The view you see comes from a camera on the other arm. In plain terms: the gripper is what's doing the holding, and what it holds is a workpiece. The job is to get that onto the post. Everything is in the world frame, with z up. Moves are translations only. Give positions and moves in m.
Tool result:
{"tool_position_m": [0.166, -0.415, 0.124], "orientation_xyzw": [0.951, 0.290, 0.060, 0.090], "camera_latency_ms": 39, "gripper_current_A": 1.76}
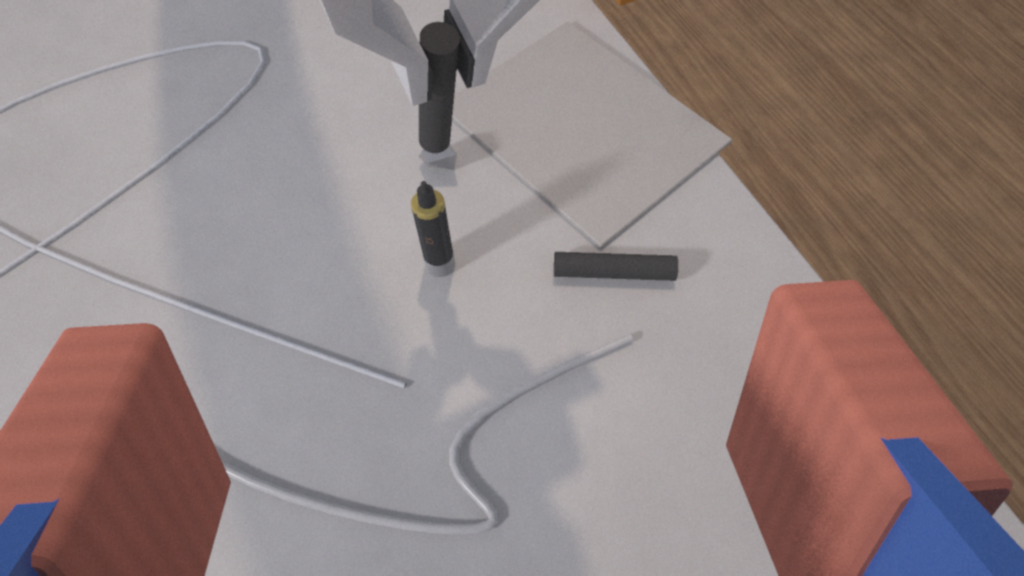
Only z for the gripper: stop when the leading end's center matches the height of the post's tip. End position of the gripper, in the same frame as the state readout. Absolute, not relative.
[0.166, -0.415, 0.104]
